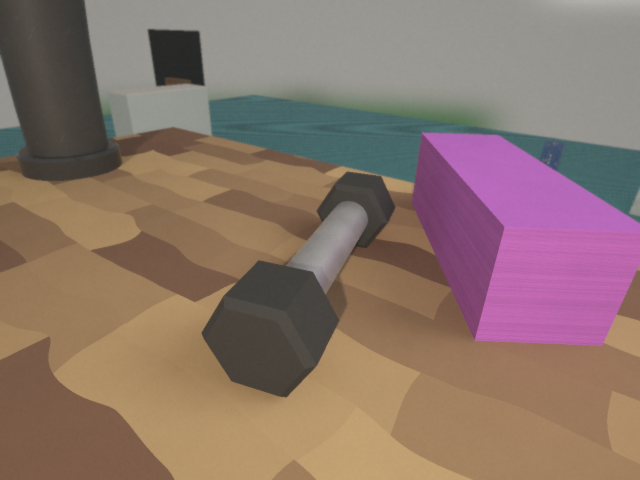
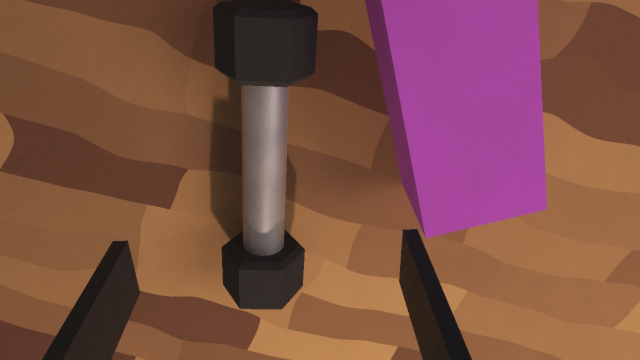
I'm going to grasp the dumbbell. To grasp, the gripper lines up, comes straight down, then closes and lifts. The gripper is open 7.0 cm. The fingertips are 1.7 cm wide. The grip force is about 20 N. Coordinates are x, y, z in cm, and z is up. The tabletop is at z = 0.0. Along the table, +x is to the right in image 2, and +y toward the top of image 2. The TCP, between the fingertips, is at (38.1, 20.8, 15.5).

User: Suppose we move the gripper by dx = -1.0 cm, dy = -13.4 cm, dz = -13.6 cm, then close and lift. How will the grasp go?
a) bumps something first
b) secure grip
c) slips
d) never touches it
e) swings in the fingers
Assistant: d

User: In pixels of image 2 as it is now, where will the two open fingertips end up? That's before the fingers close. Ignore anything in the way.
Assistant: (218, 307) and (328, 302)

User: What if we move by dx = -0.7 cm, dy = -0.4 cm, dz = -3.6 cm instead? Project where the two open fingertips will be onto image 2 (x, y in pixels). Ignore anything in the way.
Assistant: (147, 209) and (357, 201)

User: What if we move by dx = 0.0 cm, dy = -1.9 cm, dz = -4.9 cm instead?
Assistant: (181, 226) and (370, 218)

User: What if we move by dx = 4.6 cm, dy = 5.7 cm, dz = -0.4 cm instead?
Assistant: (307, 36) and (620, 28)
